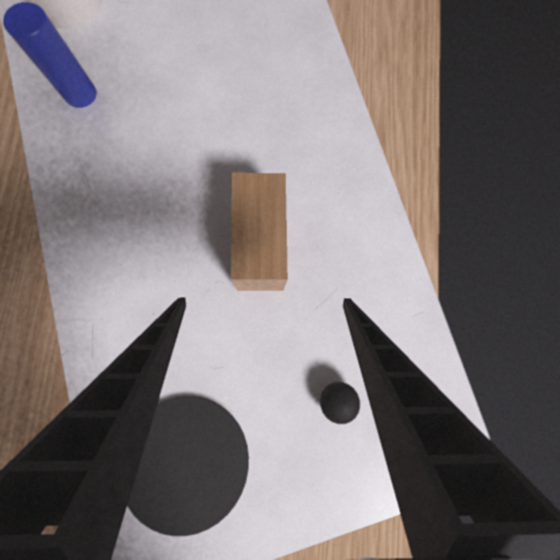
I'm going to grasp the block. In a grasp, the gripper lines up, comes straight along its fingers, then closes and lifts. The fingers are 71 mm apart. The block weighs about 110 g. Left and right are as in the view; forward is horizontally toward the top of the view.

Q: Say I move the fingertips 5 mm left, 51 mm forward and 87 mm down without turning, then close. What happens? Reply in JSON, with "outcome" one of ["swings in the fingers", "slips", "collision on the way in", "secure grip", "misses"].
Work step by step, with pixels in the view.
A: Open fingertips: (211, 246) and (307, 247)
Their height above the table: 46 mm
Way in: clear.
The fingers overlap it by 14 mm from their tips.
Width at the pads: 39 mm
Once gripped, the pads press on it head-on.
Weight: about 110 g
Center of mass: (259, 236)
The pads can hold that.
Answer: {"outcome": "secure grip"}

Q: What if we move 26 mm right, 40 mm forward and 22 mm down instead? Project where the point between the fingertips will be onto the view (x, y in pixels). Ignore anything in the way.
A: (313, 233)

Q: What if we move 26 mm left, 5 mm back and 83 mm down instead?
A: (228, 322)
